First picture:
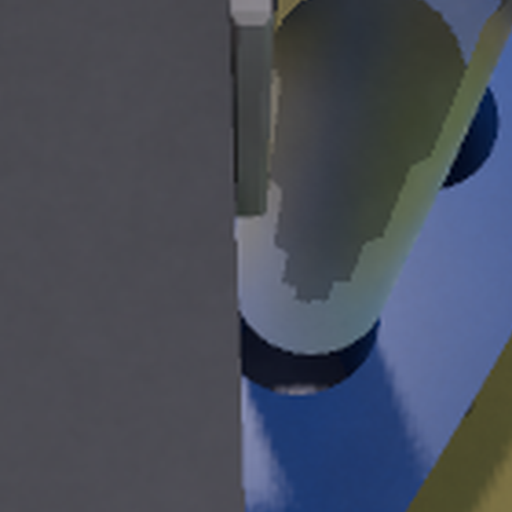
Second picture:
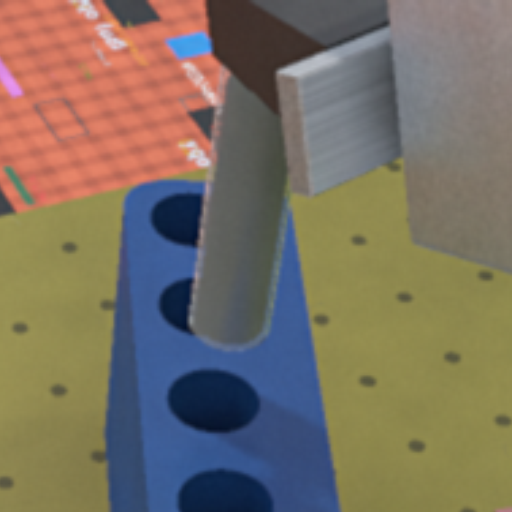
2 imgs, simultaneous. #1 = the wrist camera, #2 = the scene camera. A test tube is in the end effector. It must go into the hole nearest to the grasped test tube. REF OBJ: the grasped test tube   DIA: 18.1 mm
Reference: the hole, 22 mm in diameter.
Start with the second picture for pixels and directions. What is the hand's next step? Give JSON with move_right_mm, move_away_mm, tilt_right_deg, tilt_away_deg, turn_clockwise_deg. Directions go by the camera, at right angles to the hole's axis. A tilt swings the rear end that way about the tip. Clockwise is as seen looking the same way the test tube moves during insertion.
{"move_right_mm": -1.3, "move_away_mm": 1.1, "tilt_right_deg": 0, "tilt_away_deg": 0, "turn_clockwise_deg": 0}
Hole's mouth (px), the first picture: (297, 315)
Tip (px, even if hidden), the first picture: (310, 281)
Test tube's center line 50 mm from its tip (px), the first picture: (350, 132)
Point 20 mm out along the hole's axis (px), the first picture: (306, 276)
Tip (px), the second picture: (229, 327)
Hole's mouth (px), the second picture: (213, 400)
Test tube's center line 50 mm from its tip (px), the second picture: (255, 143)
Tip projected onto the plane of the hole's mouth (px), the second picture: (218, 404)
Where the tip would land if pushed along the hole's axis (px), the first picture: (299, 326)
